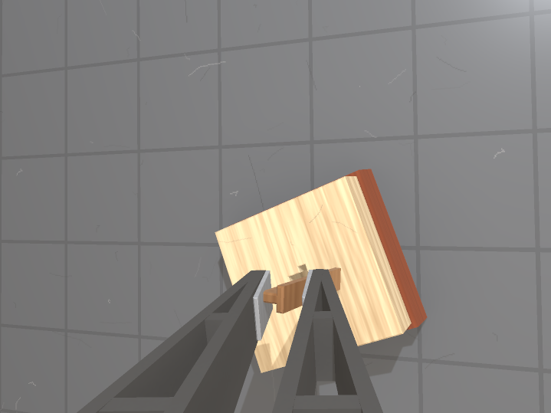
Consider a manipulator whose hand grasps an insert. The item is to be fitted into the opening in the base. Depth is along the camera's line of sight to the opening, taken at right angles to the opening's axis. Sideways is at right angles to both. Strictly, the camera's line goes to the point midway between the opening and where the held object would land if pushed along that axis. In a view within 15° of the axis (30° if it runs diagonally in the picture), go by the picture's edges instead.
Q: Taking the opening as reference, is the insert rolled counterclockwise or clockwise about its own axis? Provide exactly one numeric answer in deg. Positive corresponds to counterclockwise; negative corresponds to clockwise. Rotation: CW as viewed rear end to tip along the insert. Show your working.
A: Across its tip, its midline runs from (331, 286) to (331, 268)
Matched to the opening, that would run from (334, 286) to (328, 268)
So it's rolled about 23° clockwise
Answer: -23

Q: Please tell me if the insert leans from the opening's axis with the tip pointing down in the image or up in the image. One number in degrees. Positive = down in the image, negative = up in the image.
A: 4

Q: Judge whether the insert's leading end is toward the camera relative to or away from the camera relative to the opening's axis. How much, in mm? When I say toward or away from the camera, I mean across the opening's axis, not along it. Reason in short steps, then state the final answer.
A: Tip at (331, 277), opening at (299, 278)
Gap along the axis ≈ 2.7 mm
Pushed straight in, it lands at (334, 275)
Its miss has a component of 33.5 px toward the camera
Scale that way ≈ 2.48 px/mm
Offset = 33.5 / 2.48 = 13.5 mm
Answer: toward, 13.5 mm

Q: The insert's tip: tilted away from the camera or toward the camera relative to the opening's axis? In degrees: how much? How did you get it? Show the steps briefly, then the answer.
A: Tip at (331, 277)
30 mm back along its center line: (284, 294)
If it were straight, that would be at (289, 299)
The difference has a component of 2.4 px away from the camera
At about 3.03 px/mm, that's 2.4 / 3.03 = 0.8 mm
Its rear end leans asin(0.8 / 30) = 2° that way, so its tip points toward the camera
Answer: toward, 2°

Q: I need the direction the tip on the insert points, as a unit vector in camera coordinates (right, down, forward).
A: [0.41, 0.03, 0.91]

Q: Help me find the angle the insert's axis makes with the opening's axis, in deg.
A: 4°
